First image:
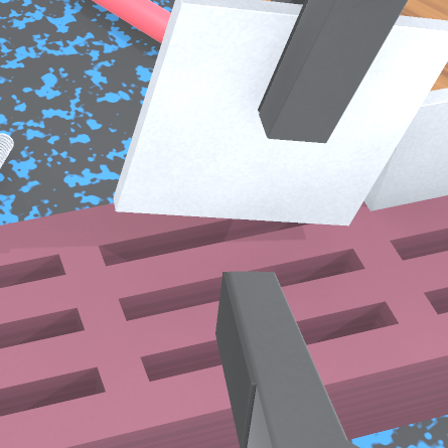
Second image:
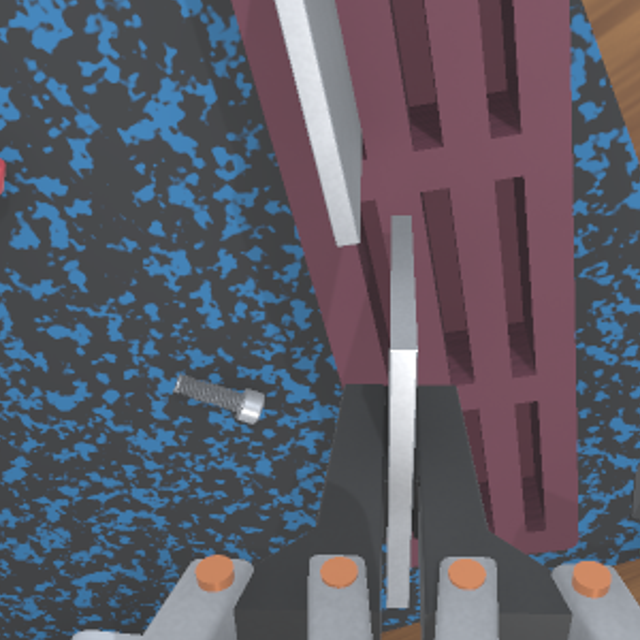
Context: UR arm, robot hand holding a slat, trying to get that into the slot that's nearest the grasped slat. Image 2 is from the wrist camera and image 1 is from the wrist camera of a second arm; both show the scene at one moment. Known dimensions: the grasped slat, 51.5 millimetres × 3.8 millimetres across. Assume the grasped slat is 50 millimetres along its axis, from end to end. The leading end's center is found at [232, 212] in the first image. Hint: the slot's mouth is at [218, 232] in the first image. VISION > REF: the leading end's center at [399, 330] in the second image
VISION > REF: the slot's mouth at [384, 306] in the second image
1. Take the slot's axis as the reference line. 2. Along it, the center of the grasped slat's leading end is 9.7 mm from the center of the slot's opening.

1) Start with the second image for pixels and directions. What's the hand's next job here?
Swing the slat's rear end 10 deg away from the viewer, pivoting on its leading end. Turn it 10 deg anticlockwise, as seen from its rear end. Move the slat 3.0 mm to the left and 1.1 mm away from the viewer. Then guide it straight in.
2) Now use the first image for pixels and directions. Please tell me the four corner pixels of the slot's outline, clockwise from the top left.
[98, 246], [323, 200], [334, 218], [105, 266]
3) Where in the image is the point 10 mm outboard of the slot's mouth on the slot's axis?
[224, 201]
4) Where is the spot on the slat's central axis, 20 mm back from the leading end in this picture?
[264, 142]
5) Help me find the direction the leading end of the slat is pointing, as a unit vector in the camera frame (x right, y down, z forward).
[-0.18, 0.68, 0.72]
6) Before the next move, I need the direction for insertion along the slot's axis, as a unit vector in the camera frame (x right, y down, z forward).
[-0.01, 0.65, 0.76]
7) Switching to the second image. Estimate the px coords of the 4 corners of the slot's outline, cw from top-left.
[347, 204], [375, 199], [414, 391], [391, 394]
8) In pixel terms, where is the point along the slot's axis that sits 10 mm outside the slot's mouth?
[385, 336]
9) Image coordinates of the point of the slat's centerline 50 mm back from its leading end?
[400, 492]
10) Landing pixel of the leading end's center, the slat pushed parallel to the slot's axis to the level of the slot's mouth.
[397, 302]
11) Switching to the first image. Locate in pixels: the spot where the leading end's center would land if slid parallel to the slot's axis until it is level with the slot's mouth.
[226, 242]
